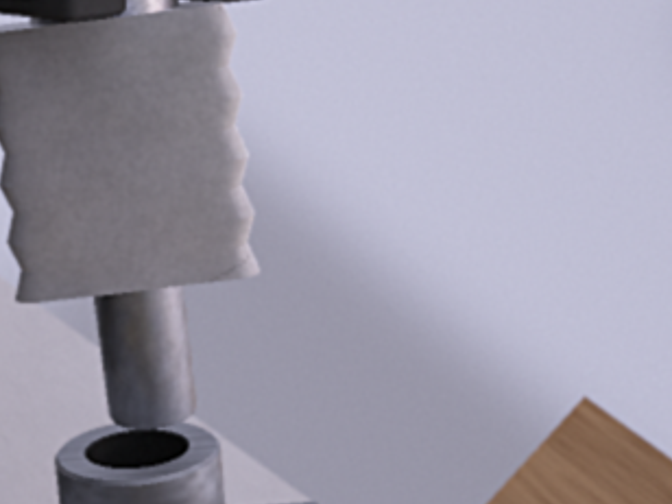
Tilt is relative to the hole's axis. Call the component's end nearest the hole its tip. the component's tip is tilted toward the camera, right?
no
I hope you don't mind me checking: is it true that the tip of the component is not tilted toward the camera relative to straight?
Yes
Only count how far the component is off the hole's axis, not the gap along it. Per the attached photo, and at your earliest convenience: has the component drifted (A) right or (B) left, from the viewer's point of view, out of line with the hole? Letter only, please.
A
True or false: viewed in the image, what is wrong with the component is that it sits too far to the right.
True
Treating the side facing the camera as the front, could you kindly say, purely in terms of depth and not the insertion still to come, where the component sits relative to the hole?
Behind it
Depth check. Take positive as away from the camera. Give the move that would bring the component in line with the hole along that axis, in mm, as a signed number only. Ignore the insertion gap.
-1.0
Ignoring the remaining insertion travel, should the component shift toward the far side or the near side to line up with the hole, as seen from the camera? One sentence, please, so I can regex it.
It should shift toward the near side.
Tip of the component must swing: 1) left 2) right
1
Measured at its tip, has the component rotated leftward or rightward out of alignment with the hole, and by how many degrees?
Rightward, 2°
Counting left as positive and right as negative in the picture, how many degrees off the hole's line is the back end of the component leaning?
2°
